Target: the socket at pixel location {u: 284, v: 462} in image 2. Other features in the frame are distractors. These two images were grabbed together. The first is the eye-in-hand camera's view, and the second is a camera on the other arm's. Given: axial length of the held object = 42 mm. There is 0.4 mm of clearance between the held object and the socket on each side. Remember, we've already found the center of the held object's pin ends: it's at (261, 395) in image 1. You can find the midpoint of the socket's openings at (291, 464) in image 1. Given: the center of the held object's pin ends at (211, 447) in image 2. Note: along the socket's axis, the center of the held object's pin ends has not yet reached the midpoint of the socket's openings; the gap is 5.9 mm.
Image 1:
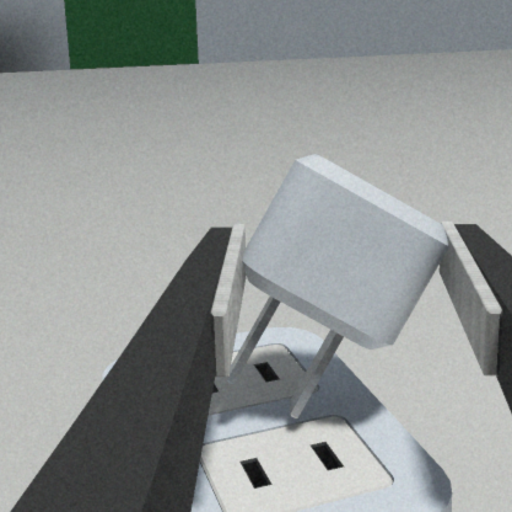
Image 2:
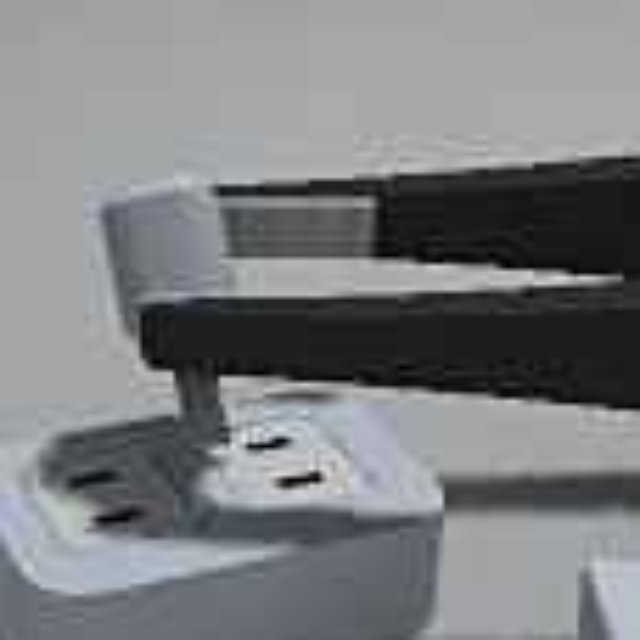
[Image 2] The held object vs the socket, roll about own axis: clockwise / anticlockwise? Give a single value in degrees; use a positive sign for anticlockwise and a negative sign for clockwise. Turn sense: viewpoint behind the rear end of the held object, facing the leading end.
-22
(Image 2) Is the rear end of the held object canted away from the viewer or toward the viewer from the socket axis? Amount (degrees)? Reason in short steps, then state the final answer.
If it were straight, the held object would be seen about 60° from end-on
It's seen about 91° from end-on
Its rear end leans 91 - 60 = 31° away from the viewer, so its leading end points toward the viewer
Final answer: away, 31°
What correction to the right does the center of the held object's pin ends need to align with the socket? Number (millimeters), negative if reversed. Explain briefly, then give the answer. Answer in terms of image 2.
Leading end at (211, 447), socket at (284, 462)
Gap along the axis ≈ 5.9 mm
Pushed straight in, it lands at (211, 479)
Its miss has a component of 72.3 px to the left
Scale that way ≈ 6.1 px/mm
Offset = 72.3 / 6.1 = 11.9 mm
Final answer: 11.9
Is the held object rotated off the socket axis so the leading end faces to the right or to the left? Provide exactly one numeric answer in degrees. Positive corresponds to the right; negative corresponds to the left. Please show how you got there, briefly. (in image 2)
Leading end at (211, 447)
30 mm back along its center line: (172, 266)
If it were straight, that would be at (213, 278)
The difference has a component of 43.2 px to the left
At about 6.35 px/mm, that's 43.2 / 6.35 = 6.8 mm
Its rear end leans asin(6.8 / 30) = 13° that way, so its leading end points to the right
Final answer: 13
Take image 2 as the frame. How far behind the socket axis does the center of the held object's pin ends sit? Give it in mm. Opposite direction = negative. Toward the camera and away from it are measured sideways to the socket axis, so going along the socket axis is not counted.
-5.8
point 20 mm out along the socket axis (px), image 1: (289, 355)
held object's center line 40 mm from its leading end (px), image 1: (371, 200)
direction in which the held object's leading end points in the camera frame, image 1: [-0.49, 0.87, 0.04]
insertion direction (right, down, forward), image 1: [0.02, 0.96, 0.27]
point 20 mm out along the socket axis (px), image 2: (287, 354)
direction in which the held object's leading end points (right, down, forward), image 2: [0.21, 0.98, -0.02]
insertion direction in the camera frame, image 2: [-0.03, 0.87, 0.49]
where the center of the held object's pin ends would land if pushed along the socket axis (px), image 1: (262, 423)
